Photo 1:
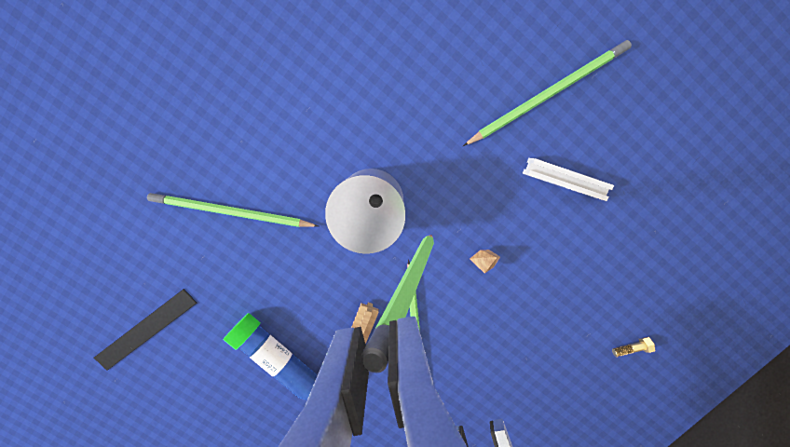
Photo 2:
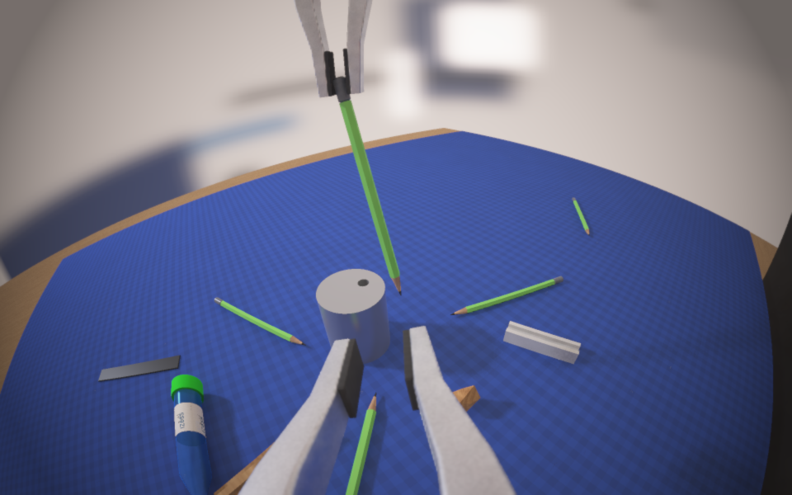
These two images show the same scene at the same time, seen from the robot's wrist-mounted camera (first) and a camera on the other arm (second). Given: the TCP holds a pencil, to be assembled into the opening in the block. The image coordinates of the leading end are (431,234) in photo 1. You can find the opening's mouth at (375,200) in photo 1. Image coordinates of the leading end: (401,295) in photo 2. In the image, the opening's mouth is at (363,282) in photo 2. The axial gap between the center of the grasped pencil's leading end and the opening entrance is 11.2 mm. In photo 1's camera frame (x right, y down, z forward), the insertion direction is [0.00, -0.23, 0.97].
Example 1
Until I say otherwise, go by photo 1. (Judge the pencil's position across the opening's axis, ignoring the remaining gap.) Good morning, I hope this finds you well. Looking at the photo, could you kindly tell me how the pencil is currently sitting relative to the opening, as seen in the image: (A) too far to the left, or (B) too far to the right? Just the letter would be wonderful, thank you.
B
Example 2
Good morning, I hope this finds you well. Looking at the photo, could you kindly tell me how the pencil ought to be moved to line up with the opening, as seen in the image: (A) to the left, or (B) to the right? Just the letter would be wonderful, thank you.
A
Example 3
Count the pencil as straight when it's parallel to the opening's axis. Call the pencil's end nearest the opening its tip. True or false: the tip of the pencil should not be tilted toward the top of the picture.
False
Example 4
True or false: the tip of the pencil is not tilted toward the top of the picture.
True
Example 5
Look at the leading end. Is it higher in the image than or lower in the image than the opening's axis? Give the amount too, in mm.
21 mm lower
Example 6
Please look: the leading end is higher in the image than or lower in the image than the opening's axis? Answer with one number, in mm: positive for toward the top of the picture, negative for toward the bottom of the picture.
-21
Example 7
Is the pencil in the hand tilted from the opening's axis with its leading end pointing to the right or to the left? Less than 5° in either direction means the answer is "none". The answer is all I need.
Right
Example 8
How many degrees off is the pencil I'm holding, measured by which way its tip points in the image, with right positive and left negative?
11.6°
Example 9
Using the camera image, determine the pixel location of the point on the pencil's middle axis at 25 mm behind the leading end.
(427,244)
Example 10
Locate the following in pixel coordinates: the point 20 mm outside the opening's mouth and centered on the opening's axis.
(374,206)
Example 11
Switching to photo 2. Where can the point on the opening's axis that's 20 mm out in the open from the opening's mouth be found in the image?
(360,262)
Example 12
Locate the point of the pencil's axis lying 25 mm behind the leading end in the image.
(392,266)
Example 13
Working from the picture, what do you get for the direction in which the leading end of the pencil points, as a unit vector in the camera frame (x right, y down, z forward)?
[0.24, 0.87, 0.44]
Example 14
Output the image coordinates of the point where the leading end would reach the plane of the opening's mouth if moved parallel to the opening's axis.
(401,306)
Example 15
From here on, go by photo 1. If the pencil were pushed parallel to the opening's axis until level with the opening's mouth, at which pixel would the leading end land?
(429,230)
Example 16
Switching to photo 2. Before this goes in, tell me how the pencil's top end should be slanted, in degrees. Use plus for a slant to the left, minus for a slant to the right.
-10.1°
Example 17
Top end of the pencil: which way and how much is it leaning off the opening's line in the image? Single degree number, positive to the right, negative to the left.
-10.1°
